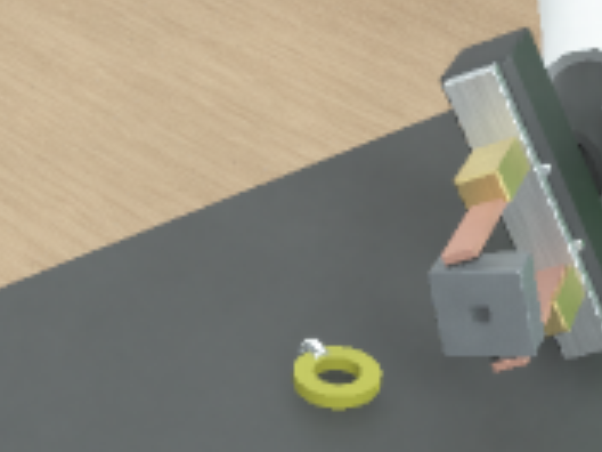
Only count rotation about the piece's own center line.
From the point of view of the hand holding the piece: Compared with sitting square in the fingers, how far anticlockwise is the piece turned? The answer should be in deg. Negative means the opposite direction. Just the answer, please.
14

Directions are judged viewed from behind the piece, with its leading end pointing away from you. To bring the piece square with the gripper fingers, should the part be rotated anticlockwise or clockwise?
Clockwise

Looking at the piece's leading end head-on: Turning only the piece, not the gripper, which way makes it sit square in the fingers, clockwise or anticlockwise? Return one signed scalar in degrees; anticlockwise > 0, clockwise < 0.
14
